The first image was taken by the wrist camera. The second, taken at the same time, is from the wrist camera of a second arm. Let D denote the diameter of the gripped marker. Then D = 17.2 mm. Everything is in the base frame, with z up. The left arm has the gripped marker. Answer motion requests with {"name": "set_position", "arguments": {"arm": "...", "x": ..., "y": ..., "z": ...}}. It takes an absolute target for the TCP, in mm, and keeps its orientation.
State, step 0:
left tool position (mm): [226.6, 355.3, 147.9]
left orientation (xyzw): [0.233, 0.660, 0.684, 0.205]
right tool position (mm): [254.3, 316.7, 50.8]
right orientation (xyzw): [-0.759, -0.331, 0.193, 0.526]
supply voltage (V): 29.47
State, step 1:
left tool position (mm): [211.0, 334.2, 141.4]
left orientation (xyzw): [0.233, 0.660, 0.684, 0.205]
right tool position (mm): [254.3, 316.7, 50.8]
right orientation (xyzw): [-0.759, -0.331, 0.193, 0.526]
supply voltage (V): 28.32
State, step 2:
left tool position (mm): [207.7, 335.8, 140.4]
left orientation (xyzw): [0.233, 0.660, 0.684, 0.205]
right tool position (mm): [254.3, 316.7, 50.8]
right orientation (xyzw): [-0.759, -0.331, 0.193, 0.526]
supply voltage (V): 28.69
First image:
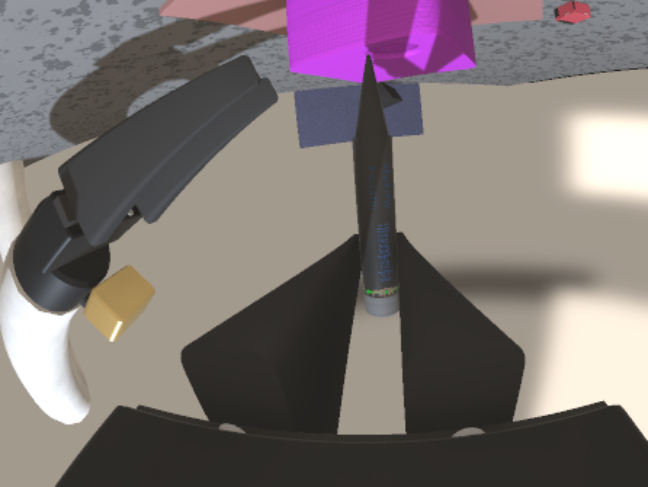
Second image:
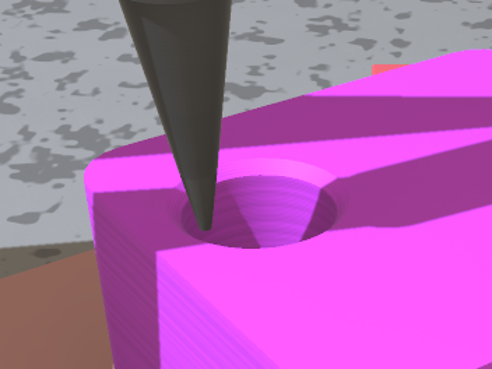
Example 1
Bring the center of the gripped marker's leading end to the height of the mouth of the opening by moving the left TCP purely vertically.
{"name": "set_position", "arguments": {"arm": "left", "x": 207.7, "y": 335.8, "z": 137.7}}

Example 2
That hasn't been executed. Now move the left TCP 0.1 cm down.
{"name": "set_position", "arguments": {"arm": "left", "x": 207.7, "y": 335.8, "z": 139.4}}
